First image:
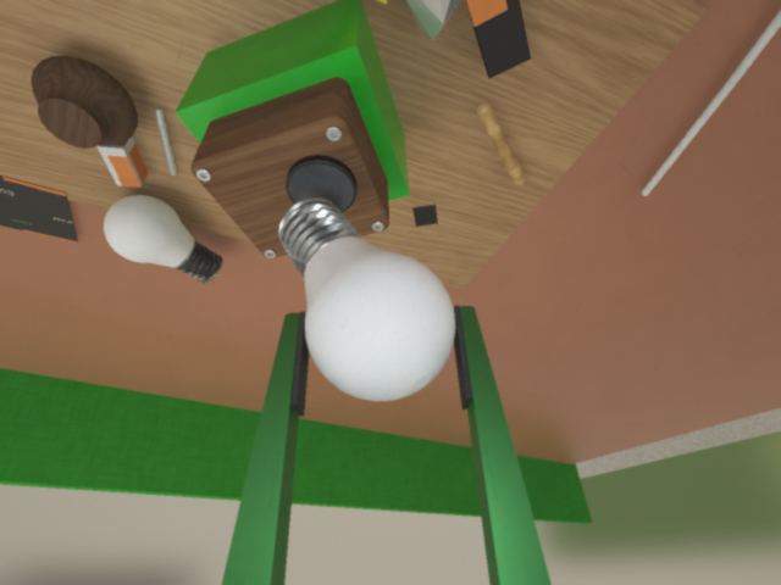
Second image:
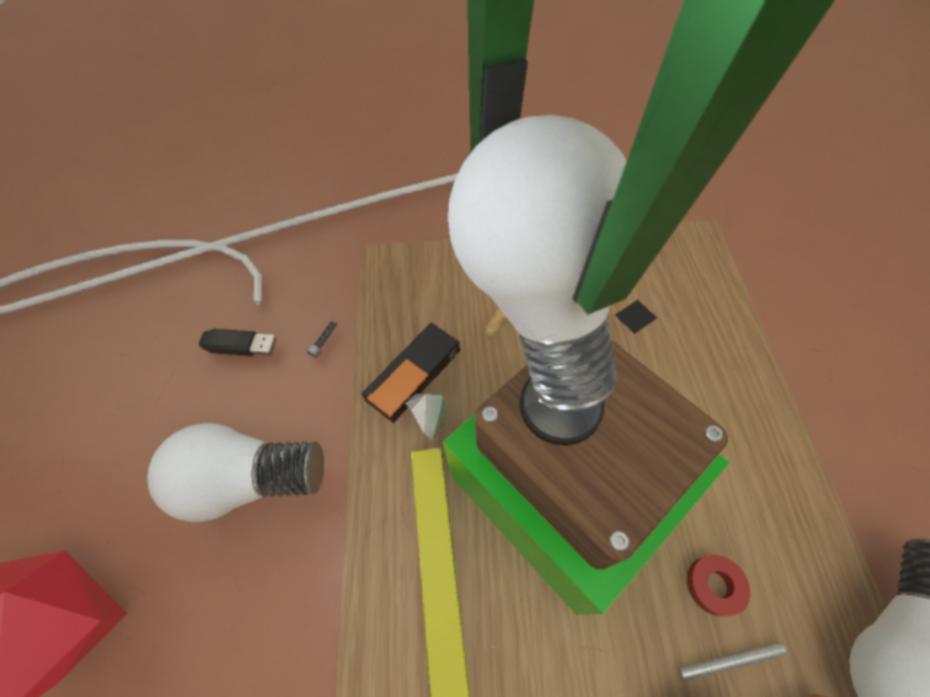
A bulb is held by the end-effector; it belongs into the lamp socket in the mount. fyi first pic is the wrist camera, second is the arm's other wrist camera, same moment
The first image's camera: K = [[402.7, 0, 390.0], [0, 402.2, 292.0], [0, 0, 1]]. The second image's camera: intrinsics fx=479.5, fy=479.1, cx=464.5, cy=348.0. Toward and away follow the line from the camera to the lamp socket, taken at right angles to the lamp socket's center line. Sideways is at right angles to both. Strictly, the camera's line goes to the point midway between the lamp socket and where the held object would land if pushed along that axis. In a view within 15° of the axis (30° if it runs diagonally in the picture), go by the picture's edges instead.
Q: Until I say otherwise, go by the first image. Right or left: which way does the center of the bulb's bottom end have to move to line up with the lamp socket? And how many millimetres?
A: Right, 3.5 mm

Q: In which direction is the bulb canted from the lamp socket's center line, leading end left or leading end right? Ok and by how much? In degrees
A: Left, 28°

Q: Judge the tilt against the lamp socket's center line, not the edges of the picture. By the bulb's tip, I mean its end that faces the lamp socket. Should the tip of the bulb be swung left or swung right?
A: It should be swung right.

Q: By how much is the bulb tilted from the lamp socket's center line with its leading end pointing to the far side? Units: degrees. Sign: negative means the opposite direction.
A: 10

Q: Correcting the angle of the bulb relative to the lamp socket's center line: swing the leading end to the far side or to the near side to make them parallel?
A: Near side
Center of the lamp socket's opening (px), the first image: (321, 190)
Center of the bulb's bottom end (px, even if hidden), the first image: (308, 224)
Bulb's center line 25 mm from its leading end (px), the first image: (337, 264)
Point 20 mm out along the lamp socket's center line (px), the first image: (317, 224)
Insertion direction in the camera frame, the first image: [-0.03, -0.80, 0.59]
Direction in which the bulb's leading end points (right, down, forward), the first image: [-0.52, -0.66, 0.54]
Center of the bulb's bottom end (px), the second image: (574, 385)
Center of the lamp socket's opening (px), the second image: (562, 401)
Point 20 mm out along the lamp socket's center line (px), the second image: (571, 376)
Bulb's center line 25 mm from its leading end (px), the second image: (561, 318)
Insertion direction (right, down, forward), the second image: [0.04, 0.49, 0.87]
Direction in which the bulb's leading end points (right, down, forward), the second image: [0.27, 0.80, 0.53]
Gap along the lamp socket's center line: 20.8 mm
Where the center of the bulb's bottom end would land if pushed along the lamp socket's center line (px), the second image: (565, 410)
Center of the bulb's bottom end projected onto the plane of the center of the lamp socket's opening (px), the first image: (313, 189)
